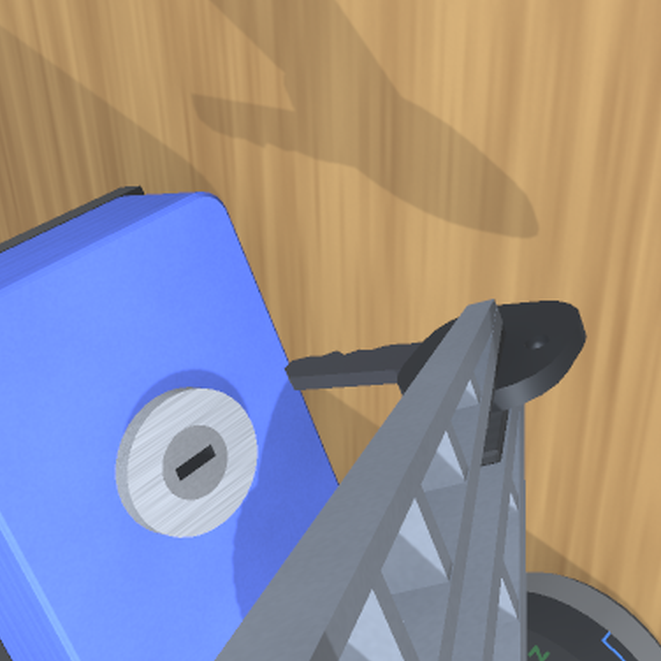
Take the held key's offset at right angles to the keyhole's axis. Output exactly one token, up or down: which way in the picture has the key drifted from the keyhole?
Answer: up

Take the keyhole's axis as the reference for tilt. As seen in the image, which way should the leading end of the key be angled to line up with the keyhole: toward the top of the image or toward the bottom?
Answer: top

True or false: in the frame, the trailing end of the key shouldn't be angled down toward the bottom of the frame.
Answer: False

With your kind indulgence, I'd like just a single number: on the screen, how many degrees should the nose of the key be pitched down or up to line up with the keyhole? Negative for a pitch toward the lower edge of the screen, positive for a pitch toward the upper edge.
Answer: +8°

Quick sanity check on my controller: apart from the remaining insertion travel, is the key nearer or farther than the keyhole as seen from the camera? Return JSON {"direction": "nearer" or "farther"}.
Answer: {"direction": "nearer"}

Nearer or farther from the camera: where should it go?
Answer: farther

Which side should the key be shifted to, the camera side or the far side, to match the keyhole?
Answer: The far side, 17 mm.

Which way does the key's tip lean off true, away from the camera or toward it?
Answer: Toward

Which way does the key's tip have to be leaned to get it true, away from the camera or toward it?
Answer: Away
